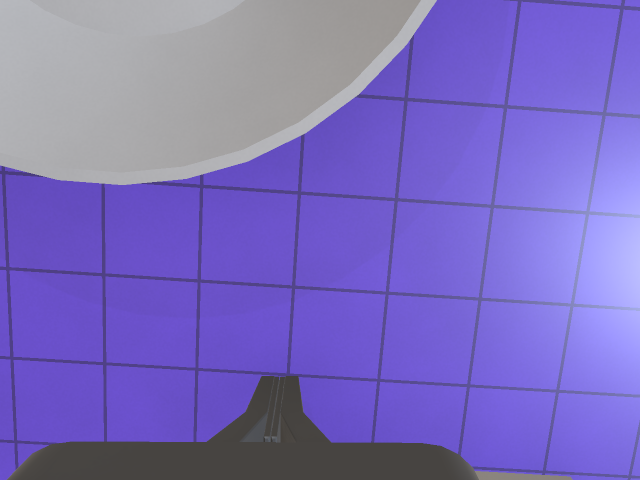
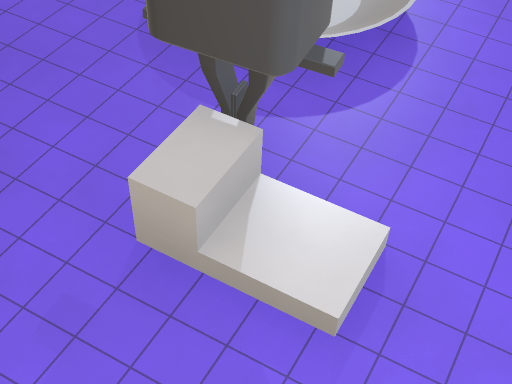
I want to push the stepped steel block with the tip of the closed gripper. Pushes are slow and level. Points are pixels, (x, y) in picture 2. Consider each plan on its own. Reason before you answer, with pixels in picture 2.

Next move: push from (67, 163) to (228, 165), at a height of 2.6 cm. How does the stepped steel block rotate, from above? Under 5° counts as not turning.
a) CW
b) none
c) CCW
Center of mass: (236, 209)
Looking along the push, its line passes 1.9 cm left of the center of mass.
Pushing on the left turns it clockwise.
Answer: a

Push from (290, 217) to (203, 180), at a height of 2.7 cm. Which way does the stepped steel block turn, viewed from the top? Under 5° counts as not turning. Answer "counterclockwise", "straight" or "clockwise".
Center of mass: (236, 209)
The line of the push goes through the center of mass.
That leaves almost no lever to turn it.
Answer: straight

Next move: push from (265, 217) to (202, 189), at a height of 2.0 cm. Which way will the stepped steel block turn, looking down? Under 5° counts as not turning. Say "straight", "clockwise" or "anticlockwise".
Center of mass: (236, 209)
Looking along the push, its line passes 0.1 cm left of the center of mass.
That leaves almost no lever to turn it.
Answer: straight

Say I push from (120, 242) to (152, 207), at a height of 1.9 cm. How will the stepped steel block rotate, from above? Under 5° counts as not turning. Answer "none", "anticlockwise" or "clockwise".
Center of mass: (236, 209)
Looking along the push, its line passes 3.2 cm left of the center of mass.
Pushing on the left turns it clockwise.
Answer: clockwise

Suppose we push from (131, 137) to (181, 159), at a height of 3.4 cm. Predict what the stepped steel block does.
Center of mass: (236, 209)
The line of the push goes through the center of mass.
That leaves almost no lever to turn it.
Answer: It slides along with almost no turn.

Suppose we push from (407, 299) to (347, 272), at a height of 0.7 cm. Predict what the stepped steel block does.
Center of mass: (236, 209)
The line of the push goes through the center of mass.
That leaves almost no lever to turn it.
Answer: It slides along with almost no turn.
